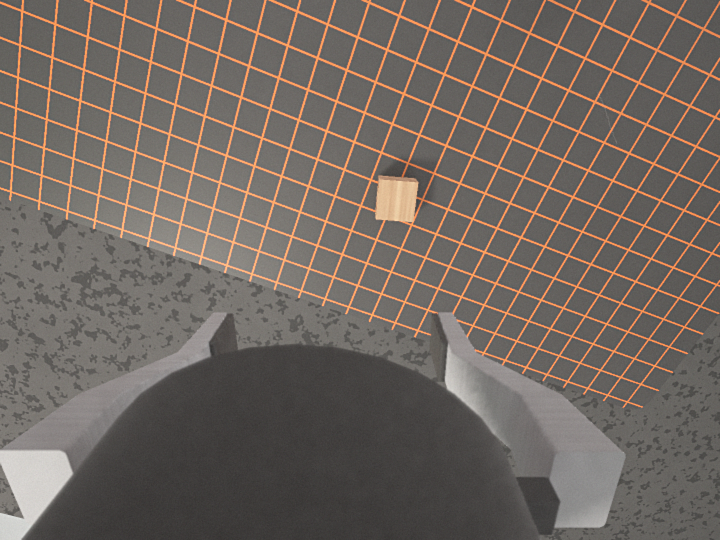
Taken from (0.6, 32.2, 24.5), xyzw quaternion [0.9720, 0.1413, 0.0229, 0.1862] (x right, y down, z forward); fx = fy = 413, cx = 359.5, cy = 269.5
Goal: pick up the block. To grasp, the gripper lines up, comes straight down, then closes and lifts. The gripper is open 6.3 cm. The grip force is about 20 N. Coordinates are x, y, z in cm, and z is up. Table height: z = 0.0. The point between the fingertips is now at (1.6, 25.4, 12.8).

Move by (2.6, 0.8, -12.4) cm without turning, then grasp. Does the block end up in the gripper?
No.
